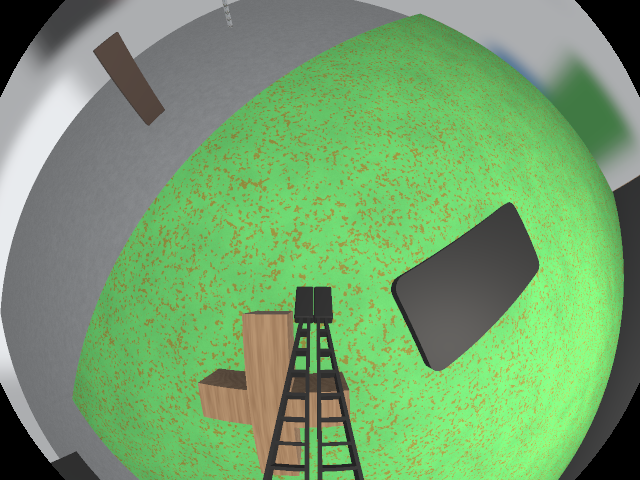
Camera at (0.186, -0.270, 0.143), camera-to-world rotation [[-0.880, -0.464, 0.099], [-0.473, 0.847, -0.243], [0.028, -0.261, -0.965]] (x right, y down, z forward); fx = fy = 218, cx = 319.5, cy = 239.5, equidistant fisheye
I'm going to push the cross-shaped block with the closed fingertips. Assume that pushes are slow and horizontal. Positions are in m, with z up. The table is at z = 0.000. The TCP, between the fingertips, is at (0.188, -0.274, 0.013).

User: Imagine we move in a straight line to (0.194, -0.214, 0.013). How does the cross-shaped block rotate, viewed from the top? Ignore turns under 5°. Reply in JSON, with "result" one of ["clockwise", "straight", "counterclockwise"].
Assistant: {"result": "counterclockwise"}

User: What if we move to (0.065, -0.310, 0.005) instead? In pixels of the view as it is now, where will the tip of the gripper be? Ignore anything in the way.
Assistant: (477, 315)

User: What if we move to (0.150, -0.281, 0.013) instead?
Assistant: (374, 308)
